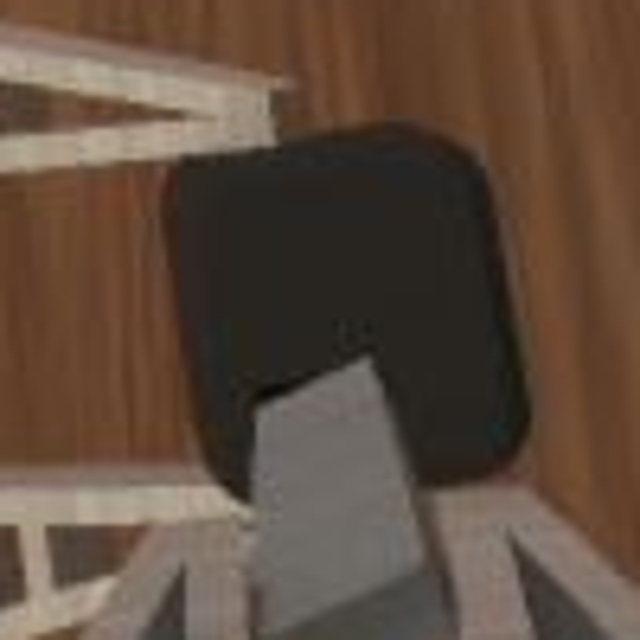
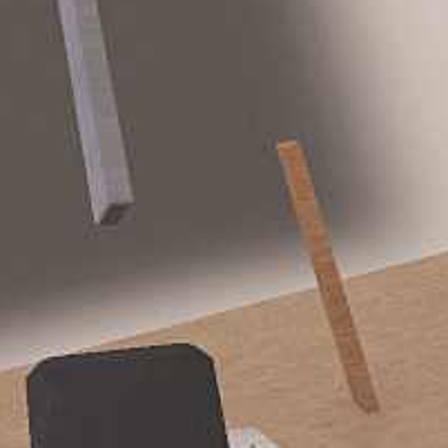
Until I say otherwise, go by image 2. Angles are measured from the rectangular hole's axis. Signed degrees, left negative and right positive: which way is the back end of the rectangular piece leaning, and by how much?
-2°

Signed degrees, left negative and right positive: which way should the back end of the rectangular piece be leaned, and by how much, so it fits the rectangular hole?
+2°

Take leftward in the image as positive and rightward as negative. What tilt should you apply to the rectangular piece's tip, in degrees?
2°

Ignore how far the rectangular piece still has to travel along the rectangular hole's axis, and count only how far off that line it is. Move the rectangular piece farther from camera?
Yes

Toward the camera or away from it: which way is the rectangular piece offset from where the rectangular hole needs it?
Toward

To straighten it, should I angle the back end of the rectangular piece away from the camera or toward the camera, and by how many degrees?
Away from the camera, 5 degrees

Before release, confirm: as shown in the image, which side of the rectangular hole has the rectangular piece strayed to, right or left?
Left
